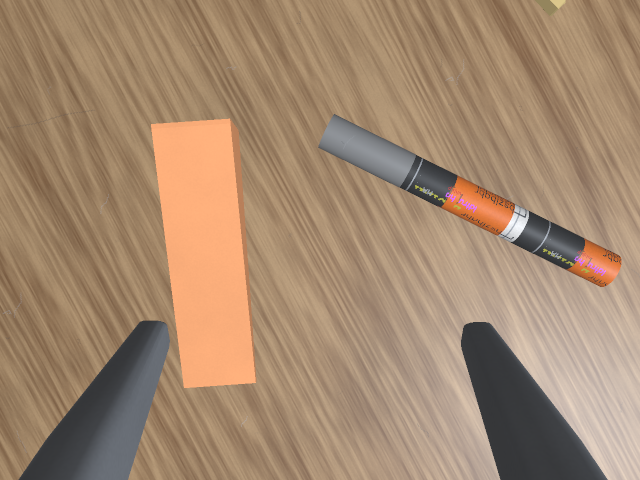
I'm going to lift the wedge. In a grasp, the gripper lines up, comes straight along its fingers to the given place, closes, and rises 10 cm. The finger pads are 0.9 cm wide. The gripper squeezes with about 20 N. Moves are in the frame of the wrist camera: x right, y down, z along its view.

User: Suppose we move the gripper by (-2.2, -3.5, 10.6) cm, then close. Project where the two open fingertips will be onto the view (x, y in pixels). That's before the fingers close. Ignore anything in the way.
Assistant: (185, 215) and (352, 216)

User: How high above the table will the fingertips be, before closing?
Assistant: 0.7 cm

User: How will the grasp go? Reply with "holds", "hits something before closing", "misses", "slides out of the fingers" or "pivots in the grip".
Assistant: hits something before closing

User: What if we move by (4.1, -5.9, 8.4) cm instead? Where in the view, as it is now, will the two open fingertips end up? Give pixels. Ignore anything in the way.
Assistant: (327, 151) and (509, 152)

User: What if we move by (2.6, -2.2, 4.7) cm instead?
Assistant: (283, 244) and (501, 245)

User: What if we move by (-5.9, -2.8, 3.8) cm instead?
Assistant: (15, 225) and (246, 226)

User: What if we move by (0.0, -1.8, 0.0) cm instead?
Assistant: (168, 263) and (462, 265)

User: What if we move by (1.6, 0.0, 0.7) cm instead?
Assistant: (236, 328) and (515, 330)

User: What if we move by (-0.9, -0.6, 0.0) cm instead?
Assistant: (134, 309) and (427, 311)

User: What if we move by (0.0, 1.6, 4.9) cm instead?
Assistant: (208, 355) and (425, 356)
